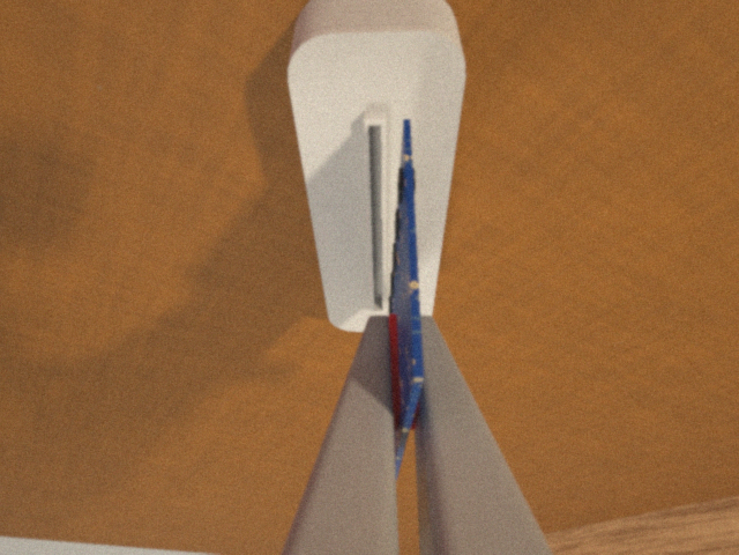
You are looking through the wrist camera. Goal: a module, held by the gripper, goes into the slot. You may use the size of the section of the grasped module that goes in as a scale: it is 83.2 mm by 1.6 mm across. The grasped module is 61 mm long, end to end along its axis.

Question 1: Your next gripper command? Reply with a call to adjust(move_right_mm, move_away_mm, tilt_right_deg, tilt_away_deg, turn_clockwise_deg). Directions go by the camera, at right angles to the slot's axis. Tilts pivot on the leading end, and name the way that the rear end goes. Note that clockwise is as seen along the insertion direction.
adjust(-6.2, 8.7, 1, -4, -2)
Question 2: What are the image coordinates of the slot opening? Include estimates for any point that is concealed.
(376, 238)
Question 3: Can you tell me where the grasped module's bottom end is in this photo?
(397, 232)
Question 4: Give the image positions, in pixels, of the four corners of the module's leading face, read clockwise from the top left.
(402, 125), (409, 125), (393, 300), (389, 300)
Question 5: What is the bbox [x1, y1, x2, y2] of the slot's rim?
[368, 126, 382, 310]
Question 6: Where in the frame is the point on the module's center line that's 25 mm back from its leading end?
(399, 306)
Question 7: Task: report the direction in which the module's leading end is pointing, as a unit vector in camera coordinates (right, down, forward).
[0.01, -0.84, 0.54]
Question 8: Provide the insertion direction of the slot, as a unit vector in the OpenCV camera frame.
[0.00, -0.80, 0.60]
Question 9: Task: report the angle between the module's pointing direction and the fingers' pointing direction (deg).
4
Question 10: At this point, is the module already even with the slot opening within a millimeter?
no
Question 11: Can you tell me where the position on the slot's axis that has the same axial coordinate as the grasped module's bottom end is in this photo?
(377, 252)
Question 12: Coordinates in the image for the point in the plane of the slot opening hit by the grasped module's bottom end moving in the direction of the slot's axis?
(396, 218)
